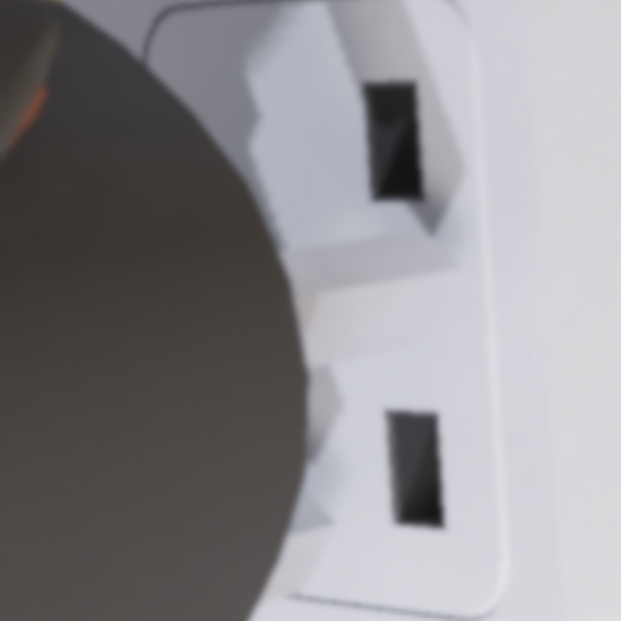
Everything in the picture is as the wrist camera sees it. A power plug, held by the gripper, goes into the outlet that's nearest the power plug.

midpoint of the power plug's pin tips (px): [276, 325]
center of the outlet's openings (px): [316, 304]
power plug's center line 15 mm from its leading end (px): [94, 358]
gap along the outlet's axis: 5 mm
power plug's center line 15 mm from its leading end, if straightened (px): [74, 345]
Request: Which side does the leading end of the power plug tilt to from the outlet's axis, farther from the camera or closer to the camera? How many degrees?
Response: 7° farther
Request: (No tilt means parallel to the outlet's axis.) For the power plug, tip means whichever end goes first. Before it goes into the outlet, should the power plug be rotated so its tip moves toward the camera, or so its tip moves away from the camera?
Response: It should be rotated so its tip moves toward the camera.
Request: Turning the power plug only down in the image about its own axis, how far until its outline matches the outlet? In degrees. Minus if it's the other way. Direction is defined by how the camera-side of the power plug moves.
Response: -39
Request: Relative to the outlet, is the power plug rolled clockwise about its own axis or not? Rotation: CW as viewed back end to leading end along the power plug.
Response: yes
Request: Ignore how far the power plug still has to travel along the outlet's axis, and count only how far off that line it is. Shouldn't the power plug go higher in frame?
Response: Yes
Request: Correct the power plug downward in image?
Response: No
